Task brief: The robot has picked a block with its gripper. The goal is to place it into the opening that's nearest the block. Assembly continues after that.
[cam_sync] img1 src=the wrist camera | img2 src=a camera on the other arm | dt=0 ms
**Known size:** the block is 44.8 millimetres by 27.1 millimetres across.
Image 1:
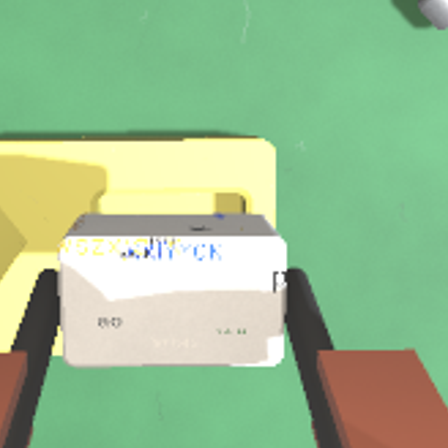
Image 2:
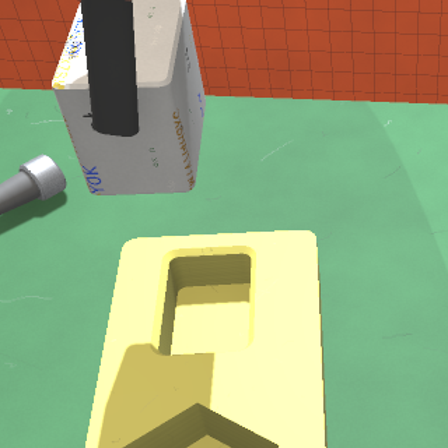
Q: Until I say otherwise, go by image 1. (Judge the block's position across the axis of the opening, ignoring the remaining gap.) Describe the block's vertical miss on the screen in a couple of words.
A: Too far up
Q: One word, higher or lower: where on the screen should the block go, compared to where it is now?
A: lower
